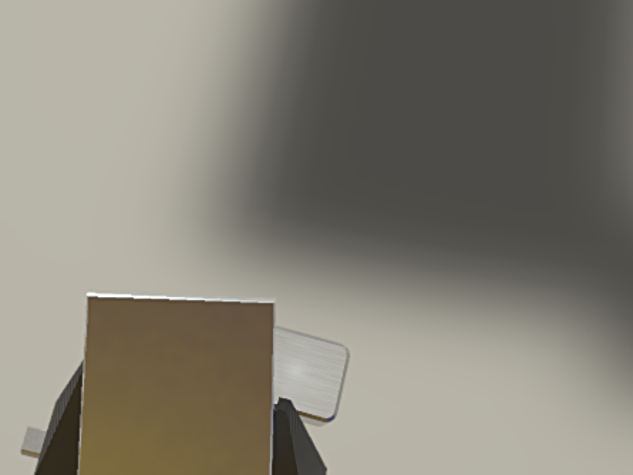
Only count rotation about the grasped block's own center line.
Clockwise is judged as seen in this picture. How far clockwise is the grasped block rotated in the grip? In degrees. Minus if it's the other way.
-11
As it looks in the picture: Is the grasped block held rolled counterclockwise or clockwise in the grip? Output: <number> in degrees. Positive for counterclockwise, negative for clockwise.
11
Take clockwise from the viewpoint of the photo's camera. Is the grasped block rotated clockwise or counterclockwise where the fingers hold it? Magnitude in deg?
counterclockwise, 11°
